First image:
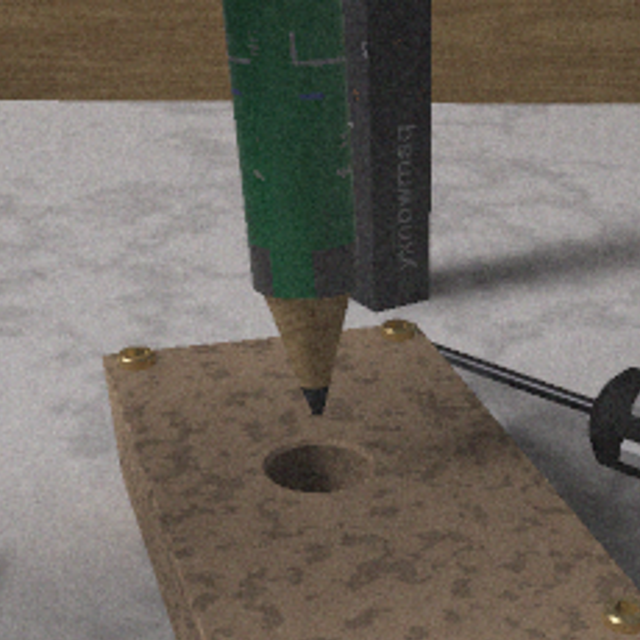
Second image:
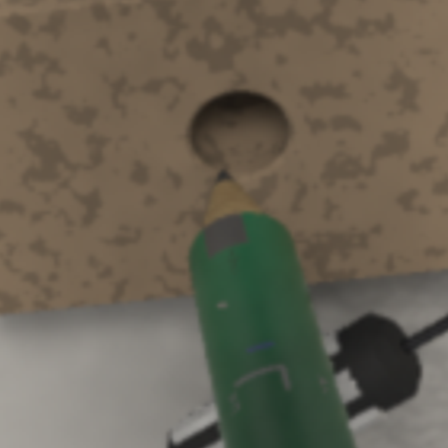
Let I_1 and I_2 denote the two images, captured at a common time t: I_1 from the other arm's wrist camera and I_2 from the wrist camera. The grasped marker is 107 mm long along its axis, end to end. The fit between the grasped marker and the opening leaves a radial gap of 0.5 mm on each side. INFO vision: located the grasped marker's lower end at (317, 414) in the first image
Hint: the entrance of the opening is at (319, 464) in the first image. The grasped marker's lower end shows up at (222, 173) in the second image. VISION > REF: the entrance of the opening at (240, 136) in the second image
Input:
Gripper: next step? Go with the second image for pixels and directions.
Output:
Swing the grasped marker's rear end 6 degrees to the left, pivoting on its leading end. Move the grasped marker 0.30 cm to the right. Then slide it straight in.

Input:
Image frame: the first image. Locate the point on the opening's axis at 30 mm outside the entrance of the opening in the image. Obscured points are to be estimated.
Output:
(308, 283)

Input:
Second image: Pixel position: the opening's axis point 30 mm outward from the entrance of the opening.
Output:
(248, 256)

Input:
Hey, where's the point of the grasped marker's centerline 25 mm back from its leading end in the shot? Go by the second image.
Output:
(247, 278)

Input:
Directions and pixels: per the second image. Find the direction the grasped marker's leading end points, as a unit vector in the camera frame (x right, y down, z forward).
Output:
[-0.33, -0.63, 0.70]

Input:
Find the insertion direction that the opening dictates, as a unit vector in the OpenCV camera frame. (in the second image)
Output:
[-0.23, -0.65, 0.73]

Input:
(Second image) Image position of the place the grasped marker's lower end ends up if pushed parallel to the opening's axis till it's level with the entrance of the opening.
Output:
(221, 135)

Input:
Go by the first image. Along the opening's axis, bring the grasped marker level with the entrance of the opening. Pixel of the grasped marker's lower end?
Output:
(321, 474)

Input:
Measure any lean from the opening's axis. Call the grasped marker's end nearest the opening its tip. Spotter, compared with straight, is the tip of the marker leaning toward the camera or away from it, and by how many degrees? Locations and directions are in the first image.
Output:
Toward the camera, 6°

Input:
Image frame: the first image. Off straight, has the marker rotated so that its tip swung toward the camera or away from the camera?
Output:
Toward the camera
